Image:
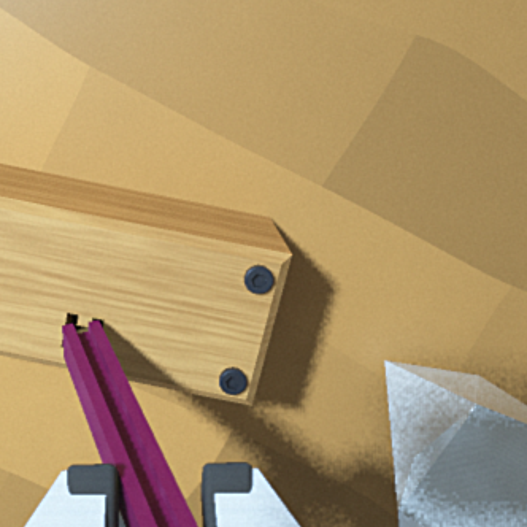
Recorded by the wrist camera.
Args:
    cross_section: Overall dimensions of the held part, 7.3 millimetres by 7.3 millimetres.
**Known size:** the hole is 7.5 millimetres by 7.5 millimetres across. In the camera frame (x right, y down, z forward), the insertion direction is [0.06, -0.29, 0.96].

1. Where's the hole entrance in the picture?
(82, 333)
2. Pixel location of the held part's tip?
(81, 338)
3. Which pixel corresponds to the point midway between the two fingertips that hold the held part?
(159, 477)
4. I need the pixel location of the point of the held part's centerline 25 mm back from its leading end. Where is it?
(111, 412)
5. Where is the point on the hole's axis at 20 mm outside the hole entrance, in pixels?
(69, 374)
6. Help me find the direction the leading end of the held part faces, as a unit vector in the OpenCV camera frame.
[-0.25, -0.43, 0.87]
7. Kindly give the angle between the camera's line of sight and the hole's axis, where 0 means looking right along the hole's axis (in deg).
22
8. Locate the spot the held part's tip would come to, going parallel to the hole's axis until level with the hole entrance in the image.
(82, 333)
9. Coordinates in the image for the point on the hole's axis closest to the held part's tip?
(80, 339)
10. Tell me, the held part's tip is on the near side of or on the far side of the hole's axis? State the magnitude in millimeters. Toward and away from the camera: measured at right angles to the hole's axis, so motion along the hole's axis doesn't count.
0.0 mm
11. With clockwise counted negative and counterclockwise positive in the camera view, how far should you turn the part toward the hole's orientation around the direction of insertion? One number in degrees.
-13°
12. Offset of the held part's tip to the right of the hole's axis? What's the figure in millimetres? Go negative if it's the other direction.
0.0
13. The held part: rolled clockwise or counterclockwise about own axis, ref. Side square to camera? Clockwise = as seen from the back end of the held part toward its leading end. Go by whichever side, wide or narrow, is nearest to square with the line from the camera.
clockwise
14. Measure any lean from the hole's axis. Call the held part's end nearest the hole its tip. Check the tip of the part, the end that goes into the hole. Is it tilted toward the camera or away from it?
Toward the camera
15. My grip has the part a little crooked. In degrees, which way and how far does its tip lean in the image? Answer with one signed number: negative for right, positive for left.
20°
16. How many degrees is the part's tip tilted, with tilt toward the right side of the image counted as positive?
-20°
